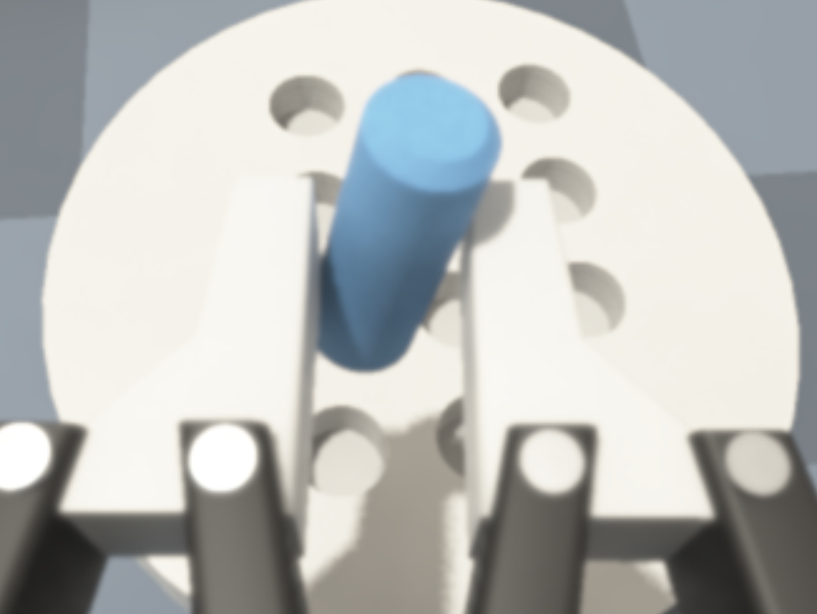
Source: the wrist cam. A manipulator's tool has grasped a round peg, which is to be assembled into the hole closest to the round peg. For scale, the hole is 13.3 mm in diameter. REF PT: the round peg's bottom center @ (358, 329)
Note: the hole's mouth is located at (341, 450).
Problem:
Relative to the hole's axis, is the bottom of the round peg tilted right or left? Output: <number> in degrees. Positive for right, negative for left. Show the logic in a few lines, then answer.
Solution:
Bottom at (358, 329)
30 mm back along its center line: (417, 170)
If it were straight, that would be at (378, 178)
The difference has a component of 38.2 px right
At about 11.87 px/mm, that's 38.2 / 11.87 = 3.2 mm
Its top leans asin(3.2 / 30) = 6° that way, so its bottom points left
So: -6
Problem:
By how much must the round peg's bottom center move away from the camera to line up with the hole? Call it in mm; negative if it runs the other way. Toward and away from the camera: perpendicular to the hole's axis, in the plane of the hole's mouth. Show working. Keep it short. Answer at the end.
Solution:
Bottom at (358, 329), hole at (341, 450)
Gap along the axis ≈ 43.1 mm
Pushed straight in, it lands at (341, 457)
Its miss has a component of 7.4 px towards the camera
Scale that way ≈ 7.0 px/mm
Offset = 7.4 / 7.0 = 1.1 mm
So: +1.1
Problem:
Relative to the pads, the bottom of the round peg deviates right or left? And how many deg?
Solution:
11 degrees left
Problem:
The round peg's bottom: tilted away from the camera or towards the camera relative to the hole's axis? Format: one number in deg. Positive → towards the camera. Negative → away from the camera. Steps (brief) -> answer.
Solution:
If it were straight, the round peg would be seen about 25° from end-on
It's seen about 28° from end-on
Its top leans 28 - 25 = 3° away from the camera, so its bottom points towards the camera
So: +3
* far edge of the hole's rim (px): (347, 405)
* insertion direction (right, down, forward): [-0.09, 0.56, 0.83]
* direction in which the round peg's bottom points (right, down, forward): [-0.20, 0.58, 0.79]
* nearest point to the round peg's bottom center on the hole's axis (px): (358, 320)
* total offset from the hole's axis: 1.1 mm
